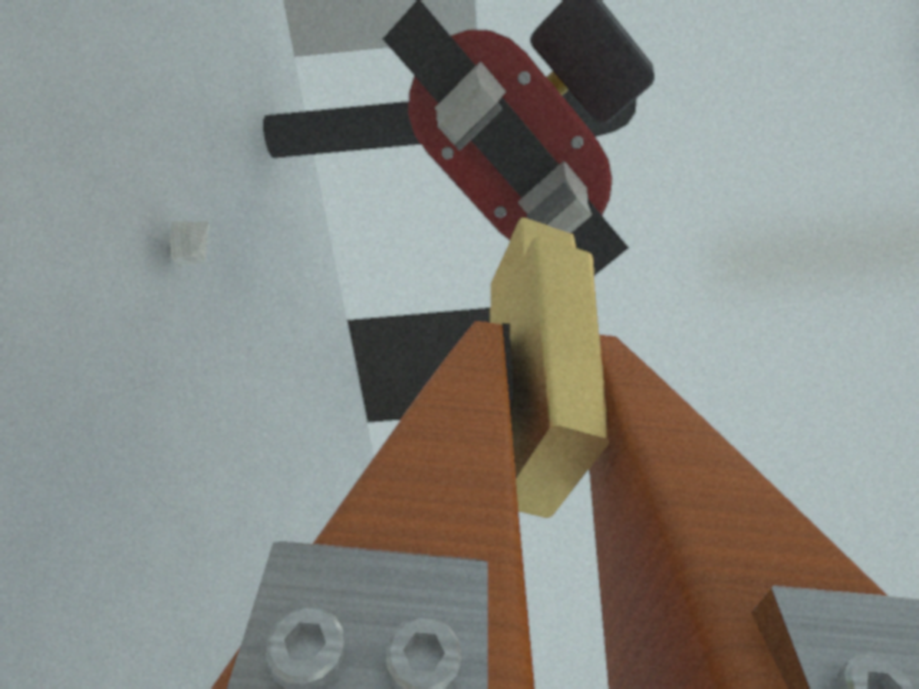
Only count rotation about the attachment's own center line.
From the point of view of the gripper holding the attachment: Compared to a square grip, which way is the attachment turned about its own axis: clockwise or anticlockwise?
clockwise
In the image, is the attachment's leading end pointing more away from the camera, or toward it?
away
